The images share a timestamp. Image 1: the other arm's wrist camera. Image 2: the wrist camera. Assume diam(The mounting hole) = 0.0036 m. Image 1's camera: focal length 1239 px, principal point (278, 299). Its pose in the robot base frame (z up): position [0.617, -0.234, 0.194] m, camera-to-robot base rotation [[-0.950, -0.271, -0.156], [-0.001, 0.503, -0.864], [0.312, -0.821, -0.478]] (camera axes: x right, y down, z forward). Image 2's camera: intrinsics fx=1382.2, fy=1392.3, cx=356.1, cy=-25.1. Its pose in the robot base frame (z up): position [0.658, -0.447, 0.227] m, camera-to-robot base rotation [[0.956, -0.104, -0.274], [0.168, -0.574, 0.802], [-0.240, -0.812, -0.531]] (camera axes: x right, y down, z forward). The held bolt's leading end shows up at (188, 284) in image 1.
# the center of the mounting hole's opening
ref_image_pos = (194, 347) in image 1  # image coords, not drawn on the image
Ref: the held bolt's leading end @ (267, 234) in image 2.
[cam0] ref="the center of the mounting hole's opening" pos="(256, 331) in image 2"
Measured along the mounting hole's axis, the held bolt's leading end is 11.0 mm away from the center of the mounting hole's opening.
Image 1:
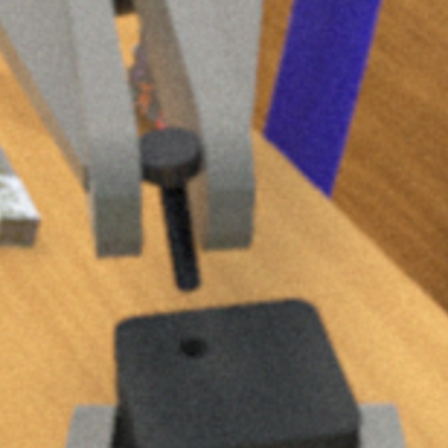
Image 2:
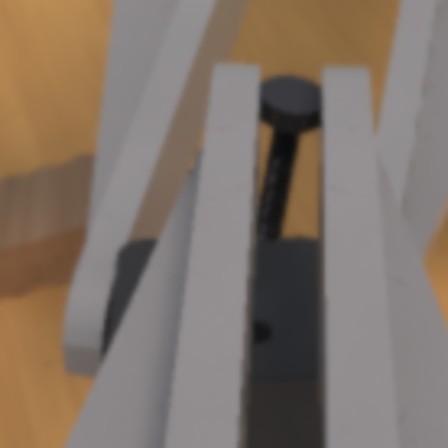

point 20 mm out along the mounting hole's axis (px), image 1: (195, 201)
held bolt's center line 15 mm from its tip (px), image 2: (289, 114)
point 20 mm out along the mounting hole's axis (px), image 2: (258, 177)
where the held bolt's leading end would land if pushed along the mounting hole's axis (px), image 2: (266, 316)
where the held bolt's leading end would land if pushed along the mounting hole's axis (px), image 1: (188, 362)
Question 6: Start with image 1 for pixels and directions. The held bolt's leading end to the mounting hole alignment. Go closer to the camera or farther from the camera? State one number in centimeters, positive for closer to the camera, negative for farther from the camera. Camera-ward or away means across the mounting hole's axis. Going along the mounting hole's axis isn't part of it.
-0.25
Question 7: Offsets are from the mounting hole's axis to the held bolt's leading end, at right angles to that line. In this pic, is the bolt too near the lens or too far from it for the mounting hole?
Too near
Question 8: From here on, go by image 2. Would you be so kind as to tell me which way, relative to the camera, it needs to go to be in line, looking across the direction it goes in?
Toward the camera
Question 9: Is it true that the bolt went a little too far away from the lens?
Yes
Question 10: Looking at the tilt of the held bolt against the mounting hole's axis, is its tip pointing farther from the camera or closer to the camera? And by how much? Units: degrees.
0 degrees
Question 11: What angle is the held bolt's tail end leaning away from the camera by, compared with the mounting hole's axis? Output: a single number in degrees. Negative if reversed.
0
